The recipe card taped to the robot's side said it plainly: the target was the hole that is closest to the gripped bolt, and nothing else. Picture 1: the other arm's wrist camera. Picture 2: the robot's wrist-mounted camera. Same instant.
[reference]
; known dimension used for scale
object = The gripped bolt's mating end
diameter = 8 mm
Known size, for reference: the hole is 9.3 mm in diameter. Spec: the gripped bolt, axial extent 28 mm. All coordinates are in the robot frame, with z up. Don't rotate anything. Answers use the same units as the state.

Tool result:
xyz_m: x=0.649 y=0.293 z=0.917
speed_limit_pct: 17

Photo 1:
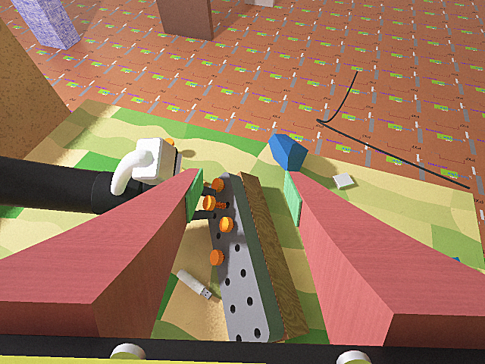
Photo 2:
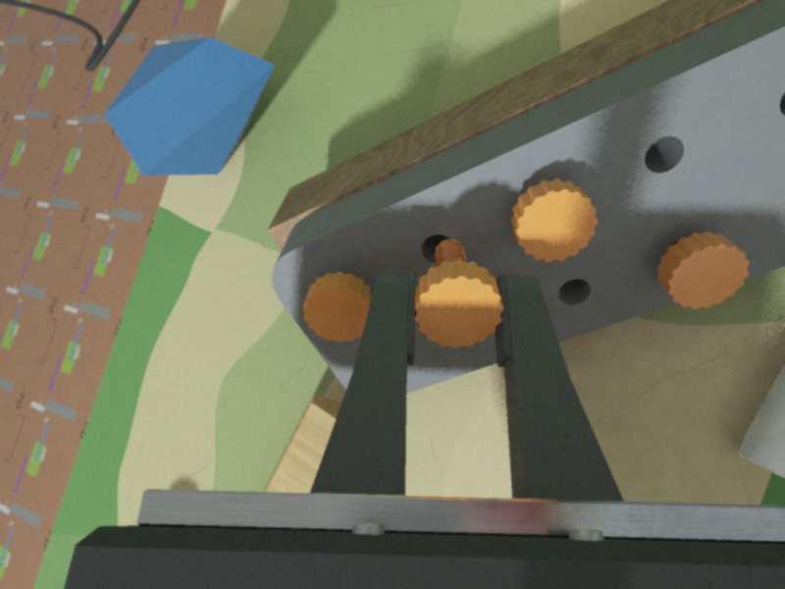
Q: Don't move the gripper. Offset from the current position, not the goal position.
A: x=0.000 y=0.000 z=0.000
